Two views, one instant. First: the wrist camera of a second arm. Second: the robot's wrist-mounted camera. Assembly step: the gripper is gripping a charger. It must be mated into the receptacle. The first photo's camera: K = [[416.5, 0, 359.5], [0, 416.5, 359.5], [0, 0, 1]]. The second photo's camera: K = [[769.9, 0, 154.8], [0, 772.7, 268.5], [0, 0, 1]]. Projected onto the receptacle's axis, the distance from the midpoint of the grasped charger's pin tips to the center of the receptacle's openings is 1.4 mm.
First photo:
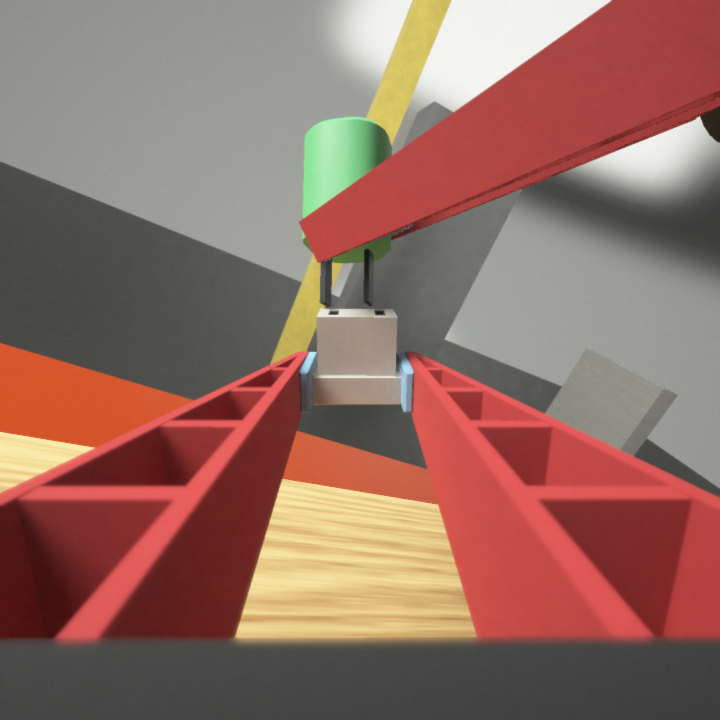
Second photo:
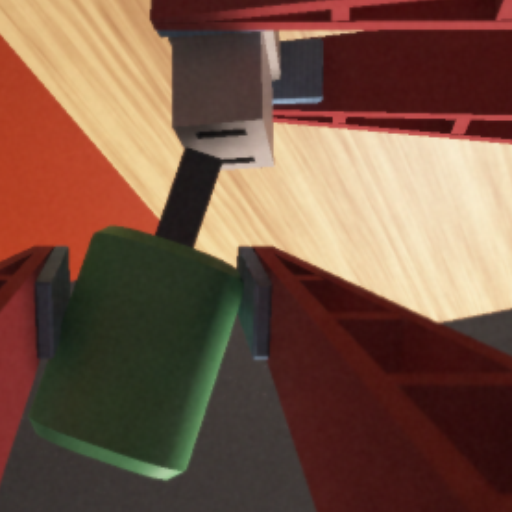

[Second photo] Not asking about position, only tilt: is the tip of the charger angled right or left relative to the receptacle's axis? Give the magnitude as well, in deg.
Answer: 19° right

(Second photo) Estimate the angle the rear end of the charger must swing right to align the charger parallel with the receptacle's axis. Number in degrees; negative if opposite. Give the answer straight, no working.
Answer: 19

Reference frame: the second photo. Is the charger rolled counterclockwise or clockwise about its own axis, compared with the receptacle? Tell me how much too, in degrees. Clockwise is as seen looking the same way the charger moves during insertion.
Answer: 14° clockwise

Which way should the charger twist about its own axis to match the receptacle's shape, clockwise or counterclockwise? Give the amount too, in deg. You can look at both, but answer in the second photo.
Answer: 14° counterclockwise

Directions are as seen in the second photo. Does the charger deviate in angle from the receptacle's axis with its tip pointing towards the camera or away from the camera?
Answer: towards

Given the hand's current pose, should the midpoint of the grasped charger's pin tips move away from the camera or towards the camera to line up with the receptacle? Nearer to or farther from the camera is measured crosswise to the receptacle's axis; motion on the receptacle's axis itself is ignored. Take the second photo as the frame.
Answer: towards
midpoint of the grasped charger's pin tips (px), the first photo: [346, 305]
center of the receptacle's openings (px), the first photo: [356, 312]
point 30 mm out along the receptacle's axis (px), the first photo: [357, 197]
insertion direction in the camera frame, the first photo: [0.00, 0.96, 0.28]
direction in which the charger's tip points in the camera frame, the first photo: [-0.02, 1.00, -0.04]
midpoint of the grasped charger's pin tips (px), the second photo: [201, 164]
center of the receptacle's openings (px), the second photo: [226, 148]
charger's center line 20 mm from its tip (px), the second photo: [162, 280]
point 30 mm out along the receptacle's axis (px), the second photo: [229, 338]
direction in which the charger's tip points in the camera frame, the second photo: [0.32, -0.94, 0.13]
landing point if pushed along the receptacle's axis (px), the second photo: [201, 156]
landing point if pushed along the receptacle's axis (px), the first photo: [346, 310]
